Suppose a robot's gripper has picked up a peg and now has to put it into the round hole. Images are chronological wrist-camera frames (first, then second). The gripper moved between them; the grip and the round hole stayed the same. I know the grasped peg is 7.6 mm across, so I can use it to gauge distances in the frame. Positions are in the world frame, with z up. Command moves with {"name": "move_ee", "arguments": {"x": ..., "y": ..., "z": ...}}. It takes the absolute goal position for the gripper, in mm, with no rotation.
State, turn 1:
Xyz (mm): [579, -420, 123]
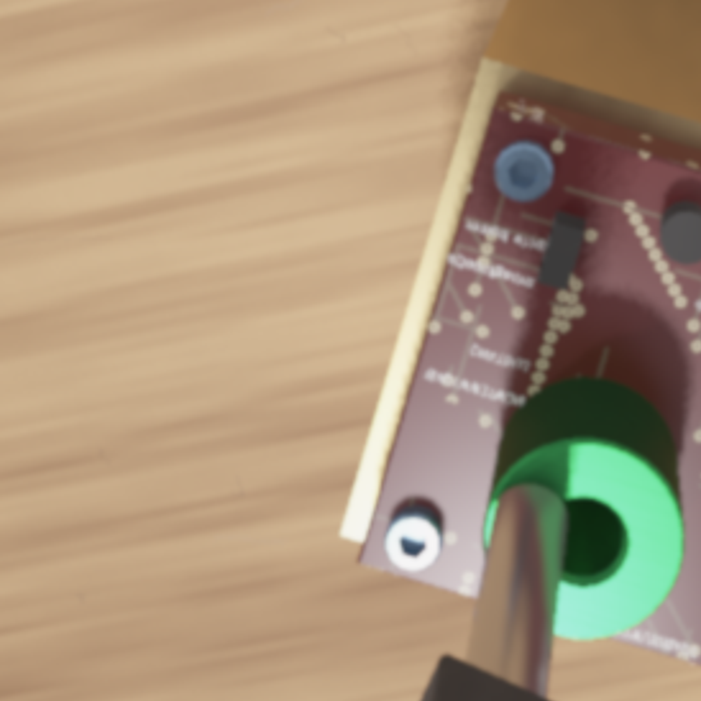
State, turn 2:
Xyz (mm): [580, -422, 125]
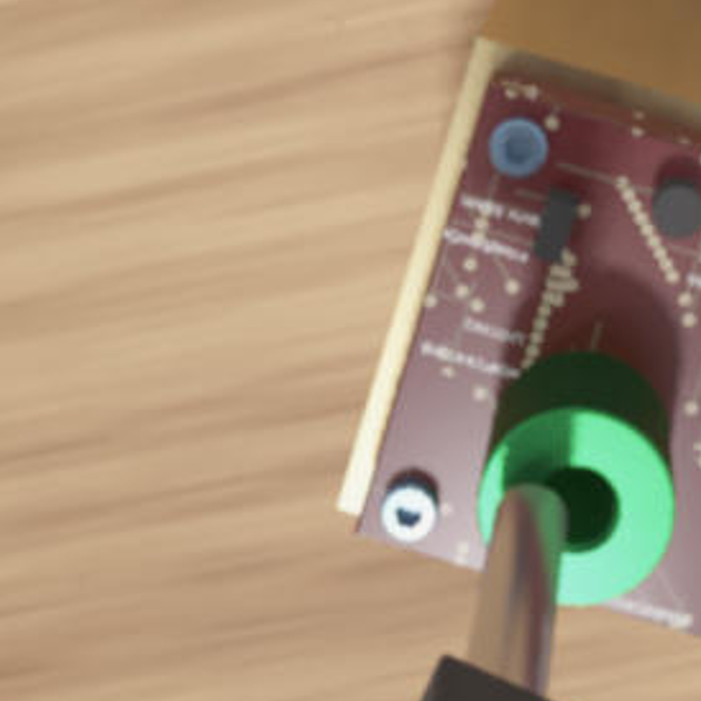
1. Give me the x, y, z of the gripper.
[580, -422, 125]

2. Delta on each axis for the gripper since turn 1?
[1, -2, 2]
